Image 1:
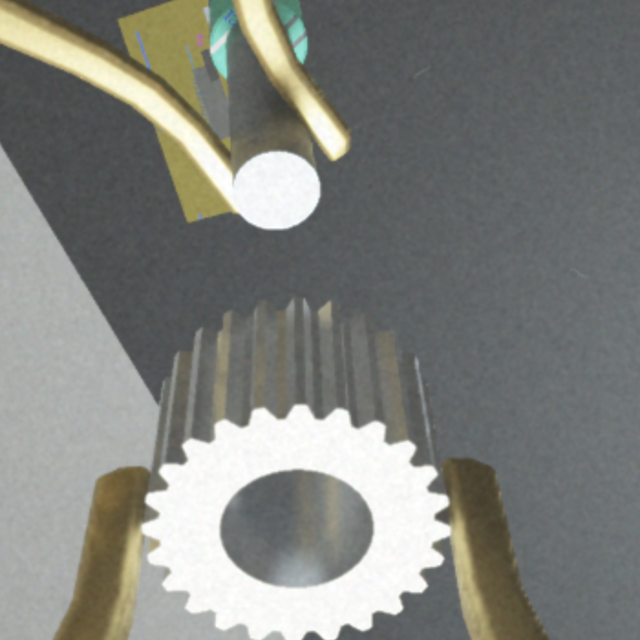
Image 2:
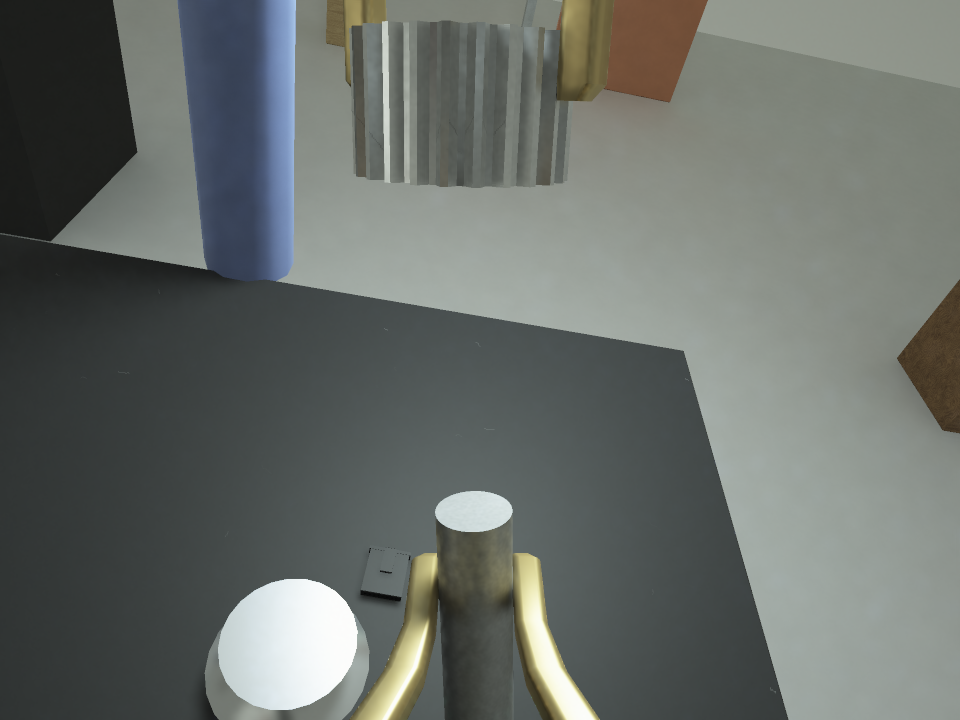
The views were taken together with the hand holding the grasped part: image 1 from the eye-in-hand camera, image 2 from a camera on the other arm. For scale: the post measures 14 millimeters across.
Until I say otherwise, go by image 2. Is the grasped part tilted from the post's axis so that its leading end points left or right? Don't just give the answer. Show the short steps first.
Leading end at [461, 175]
10 mm back along its center line: [462, 103]
If it were straight, that would be at [459, 103]
The difference has a component of 3.5 px right
At about 6.95 px/mm, that's 3.5 / 6.95 = 0.5 mm
Its tail end leans asin(0.5 / 10) = 3° that way, so its leading end points left
So: left

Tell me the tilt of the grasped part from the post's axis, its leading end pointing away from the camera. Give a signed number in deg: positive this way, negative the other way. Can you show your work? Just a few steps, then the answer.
If it were straight, the grasped part would be seen about 87° from end-on
It's seen about 85° from end-on
Its tail end leans 87 - 85 = 2° towards the camera, so its leading end points away from the camera
So: 2

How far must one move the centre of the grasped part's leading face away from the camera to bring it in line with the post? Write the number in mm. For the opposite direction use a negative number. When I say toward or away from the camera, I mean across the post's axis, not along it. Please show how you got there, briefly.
Image 2: leading end at [461, 175], post at [473, 510]
Image 1: leading end at [295, 410], post at [276, 191]
Let g be the gap along the axis, d the offset away from image 2's camera, and s the offset to the right in image 2
s ≈ -0.6 mm
In image 2 it looks 48.7 mm out along the axis: 0.86 g + 0.52 d = 48.7
In image 1 it looks -0.9 mm across the axis (right is positive): 0.51 d - 0.86 s = -0.9
Solving: g = 58.3 mm, d = -2.8 mm
So: 2.8
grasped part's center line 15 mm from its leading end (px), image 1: [296, 502]
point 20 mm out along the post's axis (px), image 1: [284, 256]
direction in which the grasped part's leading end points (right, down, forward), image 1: [-0.02, -0.41, 0.91]
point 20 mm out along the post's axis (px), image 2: [471, 407]
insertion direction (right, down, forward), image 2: [0.02, 0.95, 0.32]
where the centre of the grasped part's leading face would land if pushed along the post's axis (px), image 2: [470, 518]
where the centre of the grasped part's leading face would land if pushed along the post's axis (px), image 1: [269, 177]

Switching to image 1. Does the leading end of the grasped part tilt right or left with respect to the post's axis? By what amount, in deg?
right, 4°

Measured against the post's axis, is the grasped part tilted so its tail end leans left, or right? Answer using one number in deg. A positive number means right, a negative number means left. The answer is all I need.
-4
